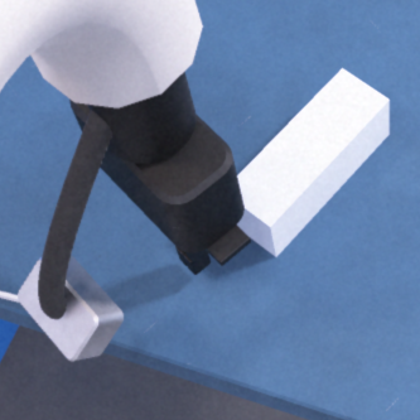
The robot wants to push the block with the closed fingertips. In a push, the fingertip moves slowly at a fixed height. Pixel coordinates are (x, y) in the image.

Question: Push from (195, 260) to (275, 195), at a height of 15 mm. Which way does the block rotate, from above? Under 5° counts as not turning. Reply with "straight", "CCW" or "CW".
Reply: straight
